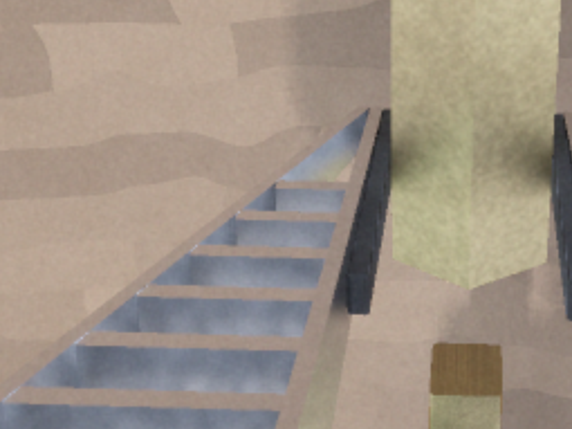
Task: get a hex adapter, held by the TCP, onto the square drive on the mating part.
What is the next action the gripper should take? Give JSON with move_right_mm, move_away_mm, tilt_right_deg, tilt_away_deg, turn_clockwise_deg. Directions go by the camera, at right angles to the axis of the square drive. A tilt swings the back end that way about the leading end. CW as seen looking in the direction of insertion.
{"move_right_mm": 0.0, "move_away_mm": 0.0, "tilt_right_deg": 0, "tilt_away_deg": 0, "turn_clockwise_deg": 0}
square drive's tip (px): [466, 368]
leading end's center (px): [469, 235]
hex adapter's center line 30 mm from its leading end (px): [475, 15]
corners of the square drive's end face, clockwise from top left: [432, 342], [501, 344], [502, 397], [428, 394]
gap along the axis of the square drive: 21 mm
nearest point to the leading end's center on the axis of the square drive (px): [469, 235]
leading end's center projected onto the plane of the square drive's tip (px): [466, 368]
